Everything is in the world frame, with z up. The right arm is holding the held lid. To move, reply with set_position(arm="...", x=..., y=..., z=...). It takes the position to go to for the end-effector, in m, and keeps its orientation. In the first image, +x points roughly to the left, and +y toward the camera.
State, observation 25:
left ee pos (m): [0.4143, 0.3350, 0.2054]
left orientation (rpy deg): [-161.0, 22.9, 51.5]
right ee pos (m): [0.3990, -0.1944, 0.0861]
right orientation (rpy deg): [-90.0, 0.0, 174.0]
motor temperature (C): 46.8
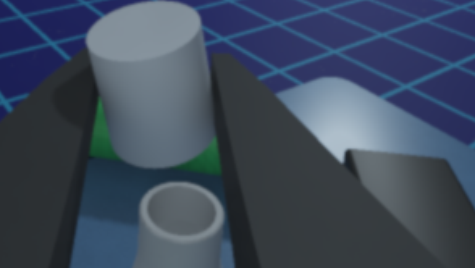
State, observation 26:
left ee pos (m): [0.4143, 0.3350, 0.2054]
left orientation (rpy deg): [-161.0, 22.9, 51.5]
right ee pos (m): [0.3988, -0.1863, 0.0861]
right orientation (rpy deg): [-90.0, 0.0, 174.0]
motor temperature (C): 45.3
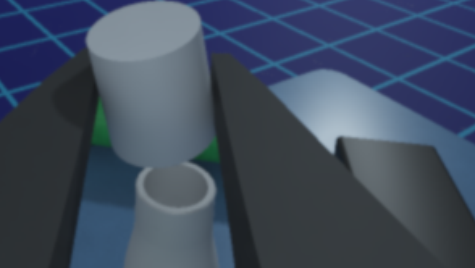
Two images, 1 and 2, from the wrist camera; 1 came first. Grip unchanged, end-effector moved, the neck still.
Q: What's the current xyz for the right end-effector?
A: [0.3988, -0.1863, 0.0861]
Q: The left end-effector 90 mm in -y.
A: set_position(arm="left", x=0.4143, y=0.2450, z=0.2054)
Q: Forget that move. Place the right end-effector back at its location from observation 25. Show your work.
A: Now at [0.3988, -0.1863, 0.0861]
Move by [0.0002, -0.0081, 0.0000]
x: 0.3988 + 0.0002 = 0.3990
y: -0.1863 - 0.0081 = -0.1944
z: 0.0861 + 0.0000 = 0.0861
So: set_position(arm="right", x=0.3990, y=-0.1944, z=0.0861)
